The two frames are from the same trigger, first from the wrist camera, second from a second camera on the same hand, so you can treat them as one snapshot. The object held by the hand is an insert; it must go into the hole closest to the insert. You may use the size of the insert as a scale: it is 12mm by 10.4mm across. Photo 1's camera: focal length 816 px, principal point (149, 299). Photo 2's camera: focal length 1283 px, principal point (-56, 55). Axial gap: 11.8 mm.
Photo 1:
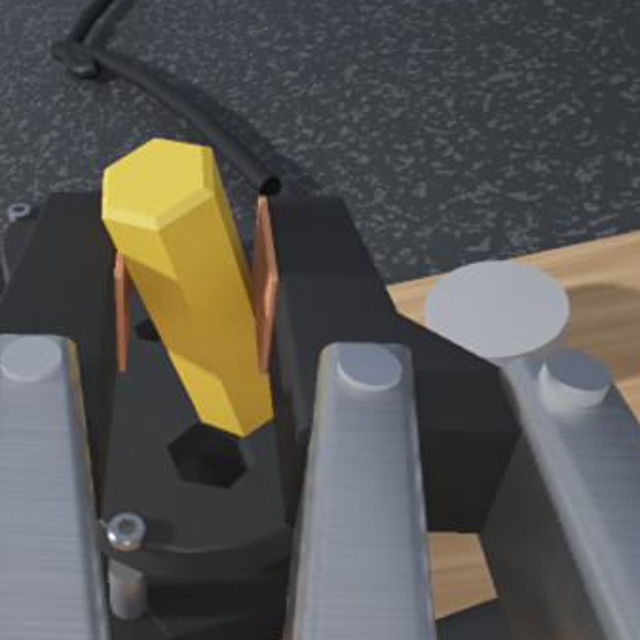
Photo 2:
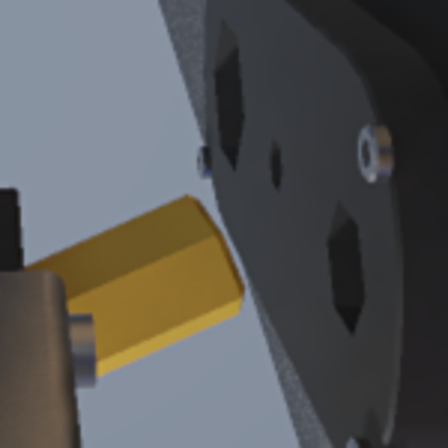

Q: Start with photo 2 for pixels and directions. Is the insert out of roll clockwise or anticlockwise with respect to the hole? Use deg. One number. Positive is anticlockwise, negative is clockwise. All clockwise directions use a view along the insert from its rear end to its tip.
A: -19

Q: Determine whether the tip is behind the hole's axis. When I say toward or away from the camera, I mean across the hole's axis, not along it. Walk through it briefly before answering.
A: Photo 2: tip at (220, 250), hole at (345, 267)
Photo 1: tip at (242, 397), hole at (211, 454)
Let g be the gap along the axis, d the offset away from photo 2's camera, and s the offset downward in photo 2
s ≈ -1.9 mm
In photo 2 it looks 10.6 mm out along the axis: 0.97 g + 0.26 d = 10.6
In photo 1 it looks 3.4 mm across the axis (right is positive): -0.74 d - 0.68 s = 3.4
Solving: g = 11.7 mm, d = -2.8 mm
Final answer: No

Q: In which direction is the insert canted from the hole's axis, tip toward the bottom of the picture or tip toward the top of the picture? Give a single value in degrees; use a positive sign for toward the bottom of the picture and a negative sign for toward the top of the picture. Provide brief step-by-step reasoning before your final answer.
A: Tip at (220, 250)
10 mm back along its center line: (119, 295)
If it were straight, that would be at (109, 254)
The difference has a component of 41.9 px toward the bottom of the picture
At about 11.24 px/mm, that's 41.9 / 11.24 = 3.7 mm
Its rear end leans asin(3.7 / 10) = 22° that way, so its tip points toward the top of the picture
Final answer: -22
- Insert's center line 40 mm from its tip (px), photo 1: (156, 180)
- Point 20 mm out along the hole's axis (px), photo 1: (218, 344)
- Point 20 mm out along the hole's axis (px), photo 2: (127, 274)
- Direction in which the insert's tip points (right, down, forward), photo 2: [0.92, -0.40, 0.03]
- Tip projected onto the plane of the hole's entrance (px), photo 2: (352, 246)
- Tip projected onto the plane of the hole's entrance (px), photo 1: (236, 459)
